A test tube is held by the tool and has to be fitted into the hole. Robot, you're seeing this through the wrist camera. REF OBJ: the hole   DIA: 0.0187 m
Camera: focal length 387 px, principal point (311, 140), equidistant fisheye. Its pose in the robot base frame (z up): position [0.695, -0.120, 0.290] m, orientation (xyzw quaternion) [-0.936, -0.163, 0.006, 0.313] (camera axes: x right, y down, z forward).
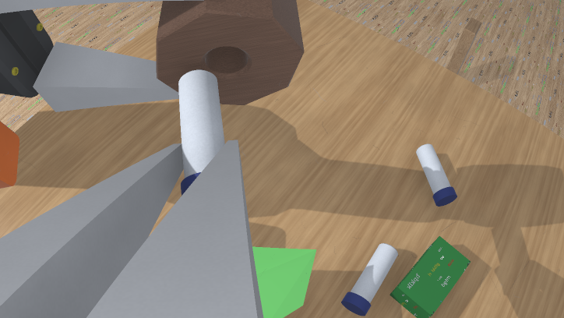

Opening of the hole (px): (226, 63)
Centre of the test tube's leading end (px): (197, 81)
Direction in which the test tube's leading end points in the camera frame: [-0.22, -0.86, 0.45]
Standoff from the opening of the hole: 3.7 mm
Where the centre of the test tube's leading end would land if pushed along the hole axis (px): (198, 74)
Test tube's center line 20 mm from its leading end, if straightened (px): (196, 120)

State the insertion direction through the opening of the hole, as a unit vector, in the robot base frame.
[-0.44, 0.89, 0.14]

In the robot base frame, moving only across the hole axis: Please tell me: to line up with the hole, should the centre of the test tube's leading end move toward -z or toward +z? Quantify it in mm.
+z, 6.4 mm

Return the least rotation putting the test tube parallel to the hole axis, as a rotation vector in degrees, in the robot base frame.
[1, 1, -5]

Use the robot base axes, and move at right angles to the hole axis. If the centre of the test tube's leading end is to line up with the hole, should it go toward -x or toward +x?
+x

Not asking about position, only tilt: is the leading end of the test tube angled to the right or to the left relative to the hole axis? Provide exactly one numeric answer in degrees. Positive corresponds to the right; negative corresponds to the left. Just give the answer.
-5

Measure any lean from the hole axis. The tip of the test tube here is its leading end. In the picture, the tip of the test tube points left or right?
left

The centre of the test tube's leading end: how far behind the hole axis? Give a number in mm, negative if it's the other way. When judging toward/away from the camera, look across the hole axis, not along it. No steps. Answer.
7.9

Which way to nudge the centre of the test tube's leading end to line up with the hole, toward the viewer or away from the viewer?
Toward
